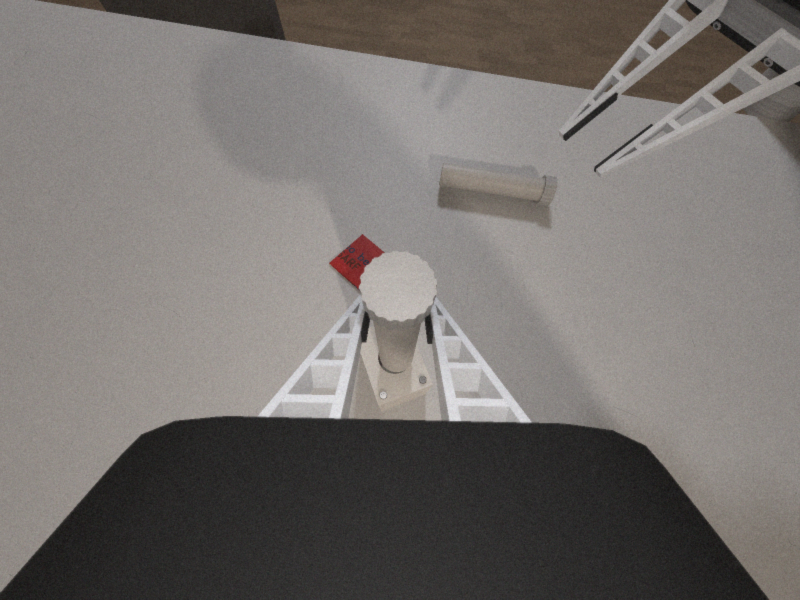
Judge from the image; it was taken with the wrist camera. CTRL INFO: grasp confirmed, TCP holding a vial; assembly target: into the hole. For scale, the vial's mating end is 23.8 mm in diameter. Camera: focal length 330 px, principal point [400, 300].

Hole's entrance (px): [394, 357]
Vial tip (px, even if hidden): [396, 355]
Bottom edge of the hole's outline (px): [394, 373]
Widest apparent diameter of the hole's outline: 33 px
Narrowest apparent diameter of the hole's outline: 33 px
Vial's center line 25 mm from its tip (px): [396, 346]
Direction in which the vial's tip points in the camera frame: [-0.02, 0.38, 0.92]

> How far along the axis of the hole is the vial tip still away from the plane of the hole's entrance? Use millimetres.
Hard to tell from nearly end-on: roughly 0 to 16 mm. A side view would help.
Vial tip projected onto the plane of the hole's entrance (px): [396, 357]

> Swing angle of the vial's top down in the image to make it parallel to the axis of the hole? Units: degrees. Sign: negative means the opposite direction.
0

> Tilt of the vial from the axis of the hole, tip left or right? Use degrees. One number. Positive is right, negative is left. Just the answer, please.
0
